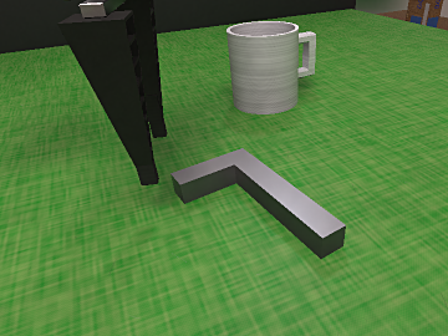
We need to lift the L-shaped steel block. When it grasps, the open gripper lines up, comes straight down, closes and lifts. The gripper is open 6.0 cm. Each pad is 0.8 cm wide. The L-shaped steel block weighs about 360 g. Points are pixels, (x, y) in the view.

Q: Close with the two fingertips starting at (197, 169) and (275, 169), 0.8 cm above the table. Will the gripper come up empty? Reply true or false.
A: true
